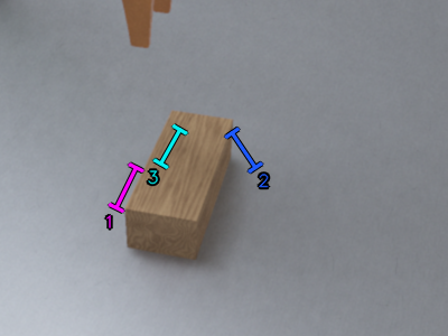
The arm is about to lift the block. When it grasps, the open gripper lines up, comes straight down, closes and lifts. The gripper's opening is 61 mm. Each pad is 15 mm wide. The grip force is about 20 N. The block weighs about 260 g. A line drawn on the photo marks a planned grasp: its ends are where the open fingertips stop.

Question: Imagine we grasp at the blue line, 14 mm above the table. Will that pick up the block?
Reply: No
